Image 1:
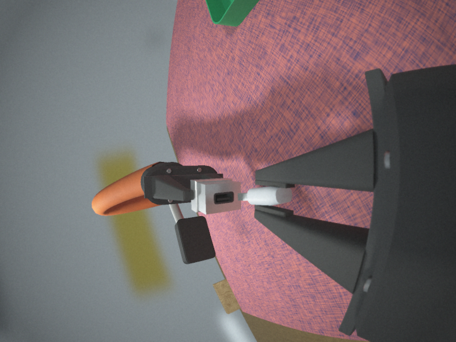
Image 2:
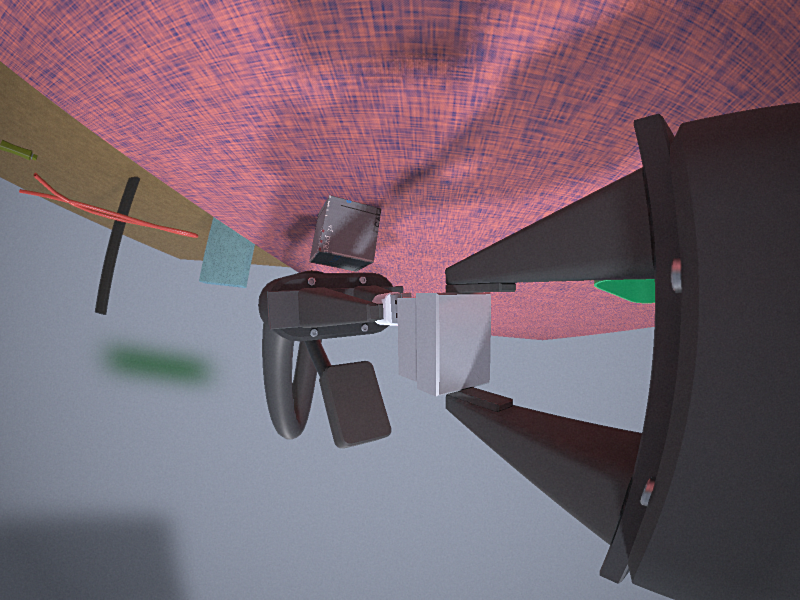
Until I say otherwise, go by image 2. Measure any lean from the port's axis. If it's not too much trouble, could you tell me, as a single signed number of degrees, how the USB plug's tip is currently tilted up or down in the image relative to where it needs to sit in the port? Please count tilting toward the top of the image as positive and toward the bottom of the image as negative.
+1.8°

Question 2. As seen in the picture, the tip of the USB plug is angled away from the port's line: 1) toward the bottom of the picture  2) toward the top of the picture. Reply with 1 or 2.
2

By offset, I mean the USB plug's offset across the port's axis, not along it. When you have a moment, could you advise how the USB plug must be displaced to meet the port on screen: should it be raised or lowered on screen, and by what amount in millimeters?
Lowered, 9.2 mm

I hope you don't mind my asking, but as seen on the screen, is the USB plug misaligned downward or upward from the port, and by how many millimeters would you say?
Upward, 9.2 mm

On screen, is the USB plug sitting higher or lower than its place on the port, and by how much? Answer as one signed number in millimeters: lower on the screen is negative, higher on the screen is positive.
+9.2 mm

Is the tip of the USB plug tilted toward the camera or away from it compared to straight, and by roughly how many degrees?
Toward the camera, 9.0°

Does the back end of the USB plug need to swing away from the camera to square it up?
No

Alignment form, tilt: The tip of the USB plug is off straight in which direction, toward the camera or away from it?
The tip is off straight by 9.0° toward the camera.
